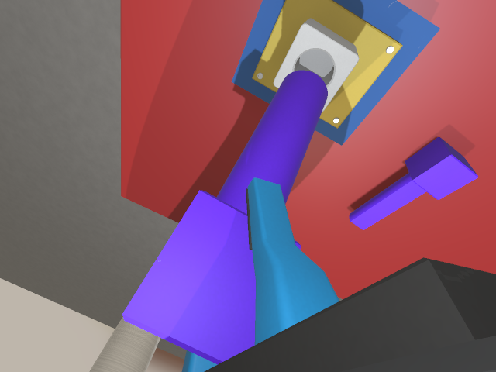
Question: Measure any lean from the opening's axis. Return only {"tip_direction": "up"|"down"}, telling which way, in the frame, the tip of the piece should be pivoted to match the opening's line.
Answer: {"tip_direction": "down"}
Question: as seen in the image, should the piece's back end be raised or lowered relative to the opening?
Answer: it should be raised.
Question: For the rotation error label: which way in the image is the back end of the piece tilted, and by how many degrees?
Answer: Left, 8°
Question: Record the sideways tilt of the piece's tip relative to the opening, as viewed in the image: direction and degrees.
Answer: Right, 8°
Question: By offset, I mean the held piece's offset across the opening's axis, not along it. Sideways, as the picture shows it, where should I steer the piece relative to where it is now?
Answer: Further right
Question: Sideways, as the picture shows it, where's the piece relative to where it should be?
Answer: Too far left
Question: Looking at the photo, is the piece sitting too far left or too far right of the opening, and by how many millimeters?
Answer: Too far left, 1.6 mm
